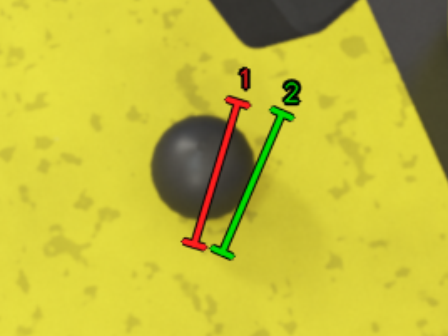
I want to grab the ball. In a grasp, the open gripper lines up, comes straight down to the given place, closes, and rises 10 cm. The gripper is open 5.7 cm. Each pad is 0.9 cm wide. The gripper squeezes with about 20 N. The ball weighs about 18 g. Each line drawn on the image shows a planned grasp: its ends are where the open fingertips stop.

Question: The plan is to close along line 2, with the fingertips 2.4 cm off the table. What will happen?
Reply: A finger catches its edge, and pushes it aside.
